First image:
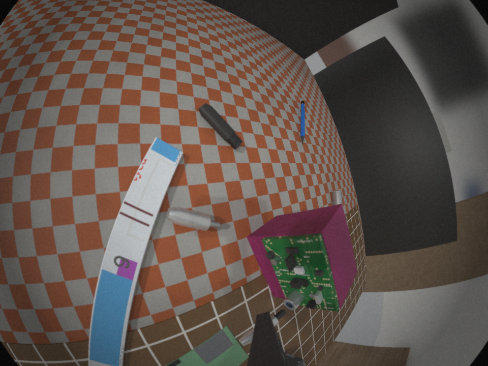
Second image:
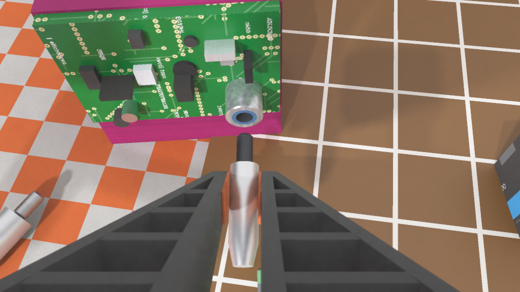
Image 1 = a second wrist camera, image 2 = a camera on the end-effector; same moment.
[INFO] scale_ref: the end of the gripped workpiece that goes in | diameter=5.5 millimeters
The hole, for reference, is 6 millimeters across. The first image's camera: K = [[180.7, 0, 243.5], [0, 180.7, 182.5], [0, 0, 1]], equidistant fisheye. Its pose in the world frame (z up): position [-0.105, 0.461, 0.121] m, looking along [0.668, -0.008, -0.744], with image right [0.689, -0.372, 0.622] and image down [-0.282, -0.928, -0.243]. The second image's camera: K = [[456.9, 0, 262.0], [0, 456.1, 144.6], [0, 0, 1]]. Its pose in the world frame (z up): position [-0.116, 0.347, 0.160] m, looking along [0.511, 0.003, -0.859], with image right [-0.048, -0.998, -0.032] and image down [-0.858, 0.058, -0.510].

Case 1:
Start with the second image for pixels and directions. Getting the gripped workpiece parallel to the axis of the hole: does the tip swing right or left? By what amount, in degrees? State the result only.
left, 3°

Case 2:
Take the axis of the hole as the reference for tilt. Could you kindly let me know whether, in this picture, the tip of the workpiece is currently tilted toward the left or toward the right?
The tip is tilted toward the right.

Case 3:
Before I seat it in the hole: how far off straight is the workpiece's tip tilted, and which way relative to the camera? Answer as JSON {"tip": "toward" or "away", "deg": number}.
{"tip": "toward", "deg": 9}
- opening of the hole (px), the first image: [289, 305]
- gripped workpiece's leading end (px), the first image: [284, 311]
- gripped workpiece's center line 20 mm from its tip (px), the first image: [265, 325]
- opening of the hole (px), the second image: [244, 117]
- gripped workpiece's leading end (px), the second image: [245, 135]
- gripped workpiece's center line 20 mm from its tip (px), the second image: [244, 192]
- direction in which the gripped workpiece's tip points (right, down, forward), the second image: [0.00, -0.93, 0.37]
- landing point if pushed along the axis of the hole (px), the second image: [244, 117]
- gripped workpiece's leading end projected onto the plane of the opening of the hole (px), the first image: [289, 305]
